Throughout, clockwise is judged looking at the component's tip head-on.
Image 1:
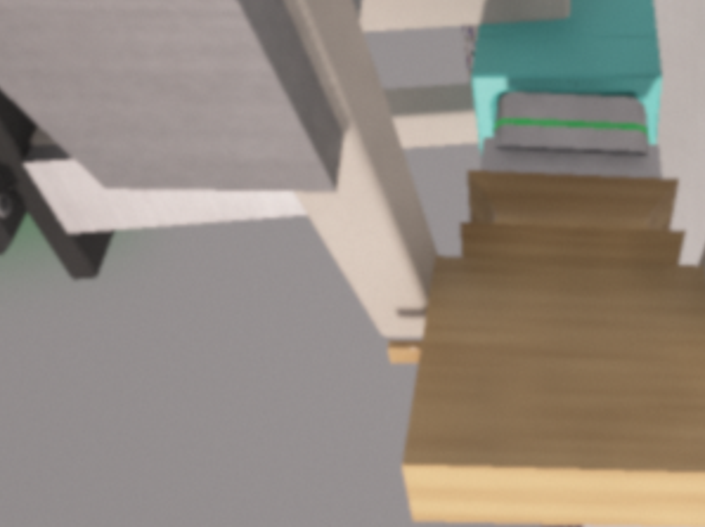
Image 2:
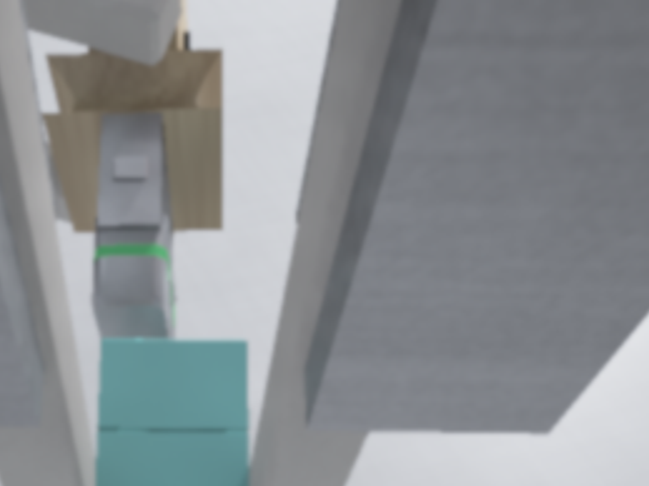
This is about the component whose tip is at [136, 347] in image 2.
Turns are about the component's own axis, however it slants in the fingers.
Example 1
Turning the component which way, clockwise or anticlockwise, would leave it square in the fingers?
clockwise

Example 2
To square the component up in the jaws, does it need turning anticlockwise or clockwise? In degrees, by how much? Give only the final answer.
2° clockwise

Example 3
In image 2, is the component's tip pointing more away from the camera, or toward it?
toward
